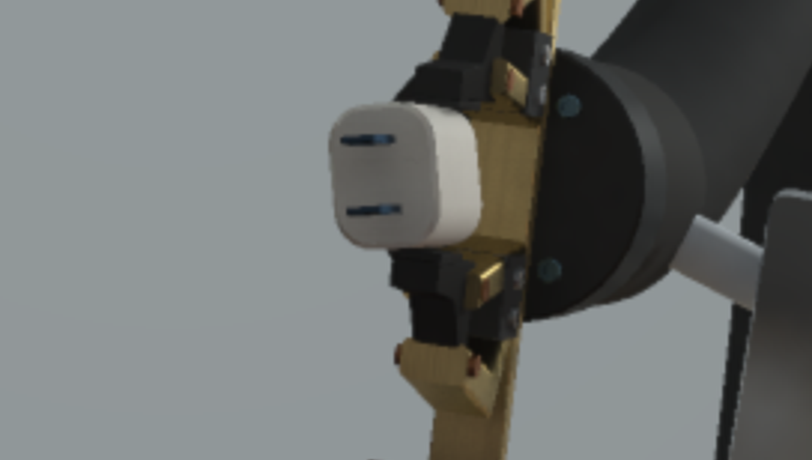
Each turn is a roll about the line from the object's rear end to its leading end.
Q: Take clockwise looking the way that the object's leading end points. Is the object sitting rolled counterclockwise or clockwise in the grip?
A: Clockwise

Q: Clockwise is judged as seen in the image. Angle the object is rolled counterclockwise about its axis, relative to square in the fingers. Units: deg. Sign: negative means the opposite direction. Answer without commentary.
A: +12.4

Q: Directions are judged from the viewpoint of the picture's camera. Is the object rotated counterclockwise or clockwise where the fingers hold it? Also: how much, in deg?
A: 12.4 deg counterclockwise
